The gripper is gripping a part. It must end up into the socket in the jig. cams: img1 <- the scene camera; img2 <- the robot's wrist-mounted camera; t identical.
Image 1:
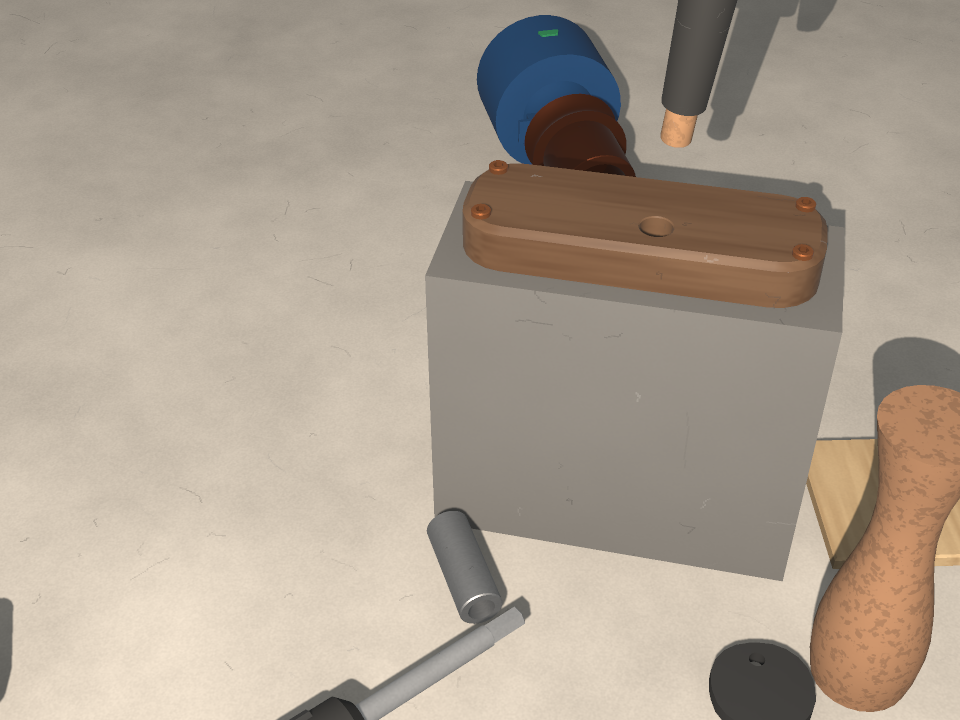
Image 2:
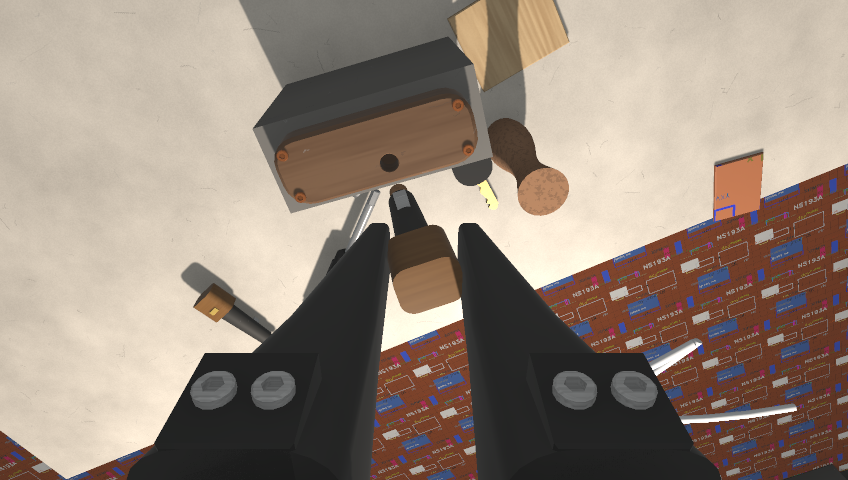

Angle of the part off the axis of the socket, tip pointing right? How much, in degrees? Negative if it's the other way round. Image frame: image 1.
-5

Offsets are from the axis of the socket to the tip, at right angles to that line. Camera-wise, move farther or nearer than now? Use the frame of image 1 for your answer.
Farther

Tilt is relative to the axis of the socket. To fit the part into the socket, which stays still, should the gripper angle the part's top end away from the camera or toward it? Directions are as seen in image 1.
Angle the top end 2 degrees away from the camera.

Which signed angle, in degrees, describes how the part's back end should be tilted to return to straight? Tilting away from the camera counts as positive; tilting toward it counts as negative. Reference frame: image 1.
+2°
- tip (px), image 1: [675, 138]
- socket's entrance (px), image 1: [656, 226]
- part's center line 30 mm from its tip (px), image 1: [704, 12]
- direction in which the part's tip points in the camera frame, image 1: [-0.09, 0.71, 0.69]
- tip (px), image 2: [398, 191]
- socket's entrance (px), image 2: [389, 162]
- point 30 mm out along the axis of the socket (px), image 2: [390, 191]
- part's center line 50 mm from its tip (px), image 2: [421, 261]
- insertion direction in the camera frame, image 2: [-0.08, -0.49, 0.87]
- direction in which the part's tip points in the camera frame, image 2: [-0.18, -0.48, 0.86]
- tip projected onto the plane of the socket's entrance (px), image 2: [396, 167]
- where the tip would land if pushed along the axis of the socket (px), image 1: [664, 234]

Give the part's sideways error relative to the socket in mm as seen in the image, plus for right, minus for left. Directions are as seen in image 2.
+2.8 mm
